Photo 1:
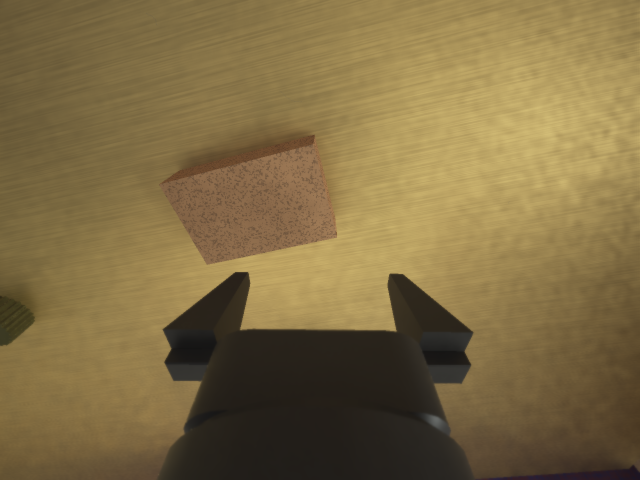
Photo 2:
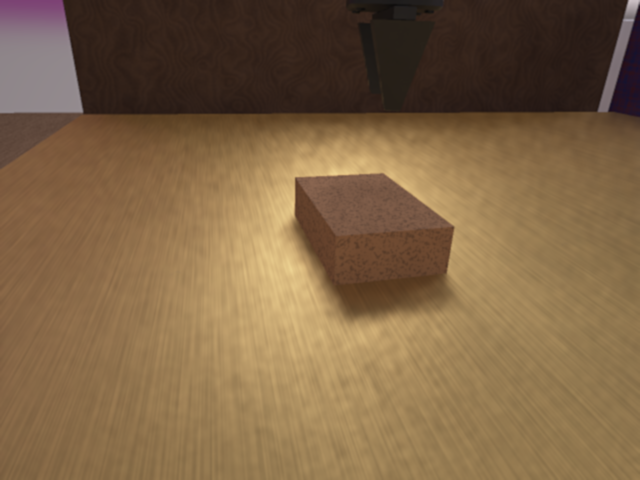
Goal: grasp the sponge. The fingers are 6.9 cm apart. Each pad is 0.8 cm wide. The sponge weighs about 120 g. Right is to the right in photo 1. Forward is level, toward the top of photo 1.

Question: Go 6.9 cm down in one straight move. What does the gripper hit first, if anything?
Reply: The sponge
